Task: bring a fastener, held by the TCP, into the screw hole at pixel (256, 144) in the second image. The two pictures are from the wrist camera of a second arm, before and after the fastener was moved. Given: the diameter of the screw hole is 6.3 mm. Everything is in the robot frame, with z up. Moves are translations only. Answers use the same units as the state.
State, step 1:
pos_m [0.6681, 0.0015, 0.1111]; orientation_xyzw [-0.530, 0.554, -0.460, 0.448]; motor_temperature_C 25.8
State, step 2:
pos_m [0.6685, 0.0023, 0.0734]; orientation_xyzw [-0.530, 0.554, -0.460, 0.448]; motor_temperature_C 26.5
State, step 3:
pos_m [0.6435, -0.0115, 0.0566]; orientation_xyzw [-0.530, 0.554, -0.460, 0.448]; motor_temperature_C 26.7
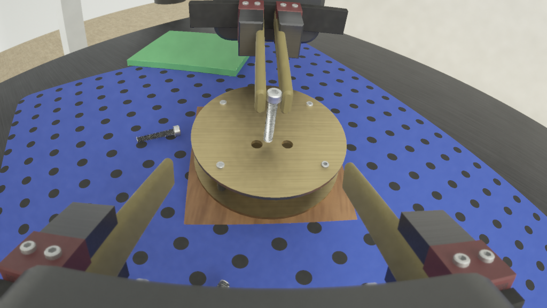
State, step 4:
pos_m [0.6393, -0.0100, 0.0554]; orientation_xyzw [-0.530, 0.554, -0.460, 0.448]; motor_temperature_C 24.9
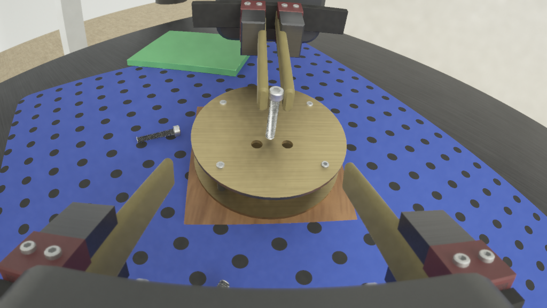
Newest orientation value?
[-0.530, 0.554, -0.460, 0.448]
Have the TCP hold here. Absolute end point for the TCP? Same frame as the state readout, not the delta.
[0.6393, -0.0100, 0.0554]
